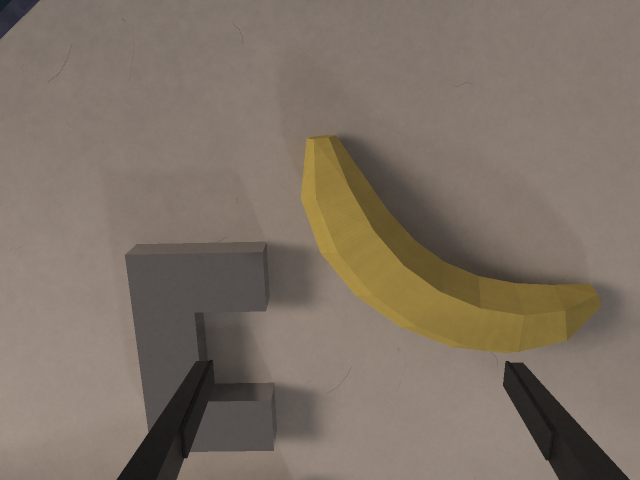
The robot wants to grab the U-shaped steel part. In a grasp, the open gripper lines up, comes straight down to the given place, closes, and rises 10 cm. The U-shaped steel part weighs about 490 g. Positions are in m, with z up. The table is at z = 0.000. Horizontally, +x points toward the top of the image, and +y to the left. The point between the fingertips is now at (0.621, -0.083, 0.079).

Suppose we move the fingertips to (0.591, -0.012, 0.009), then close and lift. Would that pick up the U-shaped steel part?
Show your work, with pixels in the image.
Open fingertips: (90, 349) and (289, 350)
Their height above the table: 0.009 m
Way in: clear.
The fingers overlap it by 0.006 m from their tips.
Width at the pads: 0.026 m
Once gripped, the pads press on it head-on.
Weight: about 490 g
Center of mass: (197, 350), 0.012 m horizontally from the middle of where it's gripped
The pads can hold that.
Answer: Yes
